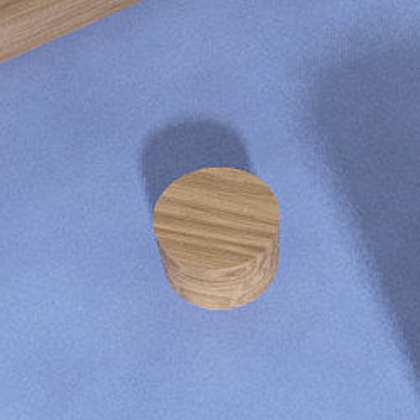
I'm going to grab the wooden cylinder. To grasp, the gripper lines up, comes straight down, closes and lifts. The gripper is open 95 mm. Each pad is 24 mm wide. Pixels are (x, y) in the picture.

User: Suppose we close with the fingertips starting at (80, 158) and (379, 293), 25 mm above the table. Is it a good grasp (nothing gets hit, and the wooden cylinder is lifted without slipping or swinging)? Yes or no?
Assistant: No
